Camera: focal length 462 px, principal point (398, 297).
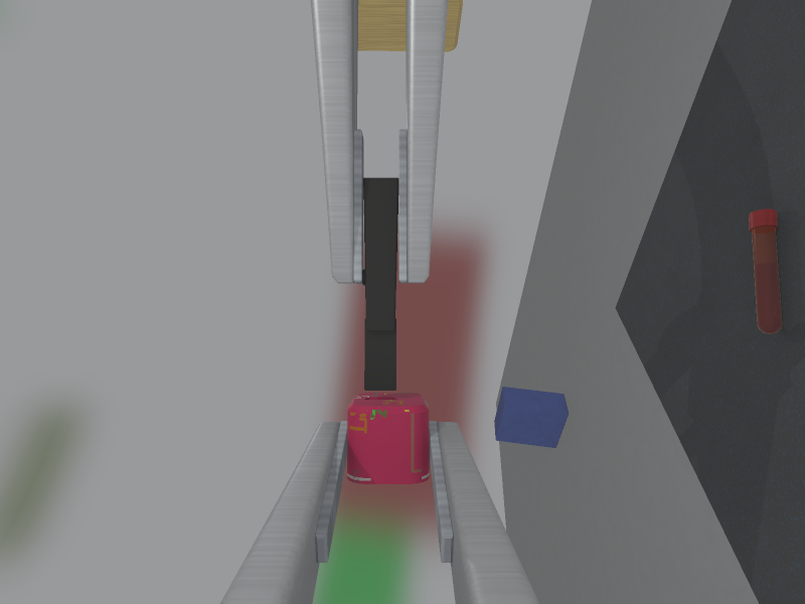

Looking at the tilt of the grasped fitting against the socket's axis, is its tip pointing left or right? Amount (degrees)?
0 deg
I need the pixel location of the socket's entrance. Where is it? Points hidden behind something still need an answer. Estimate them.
(381, 398)
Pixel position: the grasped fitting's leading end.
(380, 389)
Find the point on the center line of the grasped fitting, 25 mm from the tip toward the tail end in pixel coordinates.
(381, 298)
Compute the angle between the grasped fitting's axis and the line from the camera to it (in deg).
81
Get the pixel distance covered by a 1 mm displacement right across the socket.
3.7
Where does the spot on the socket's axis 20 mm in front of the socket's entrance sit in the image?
(381, 325)
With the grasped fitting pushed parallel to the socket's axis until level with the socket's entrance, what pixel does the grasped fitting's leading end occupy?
(380, 398)
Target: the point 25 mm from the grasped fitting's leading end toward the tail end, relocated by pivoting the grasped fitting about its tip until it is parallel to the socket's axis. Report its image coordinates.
(380, 298)
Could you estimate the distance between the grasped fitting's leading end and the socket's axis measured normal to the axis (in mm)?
0.2
